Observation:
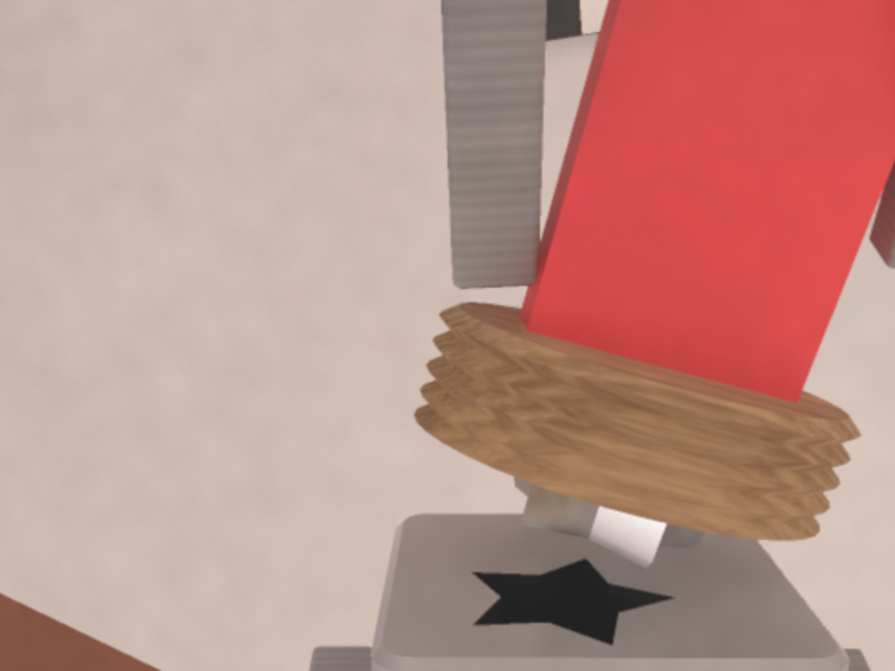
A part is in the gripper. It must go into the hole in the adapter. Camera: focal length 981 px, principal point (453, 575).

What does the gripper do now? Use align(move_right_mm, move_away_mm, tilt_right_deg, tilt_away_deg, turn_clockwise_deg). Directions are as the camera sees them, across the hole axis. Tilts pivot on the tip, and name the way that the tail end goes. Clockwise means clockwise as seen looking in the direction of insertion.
align(-3.8, -6.3, -15, -2, 1)
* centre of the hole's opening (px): (563, 597)
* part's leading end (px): (597, 524)
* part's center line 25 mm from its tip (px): (666, 322)
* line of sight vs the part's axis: 73.4 degrees
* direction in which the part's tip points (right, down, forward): [-0.25, 0.89, 0.37]
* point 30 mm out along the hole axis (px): (573, 343)
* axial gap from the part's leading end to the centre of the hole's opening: 7.3 mm
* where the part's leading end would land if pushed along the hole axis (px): (594, 578)
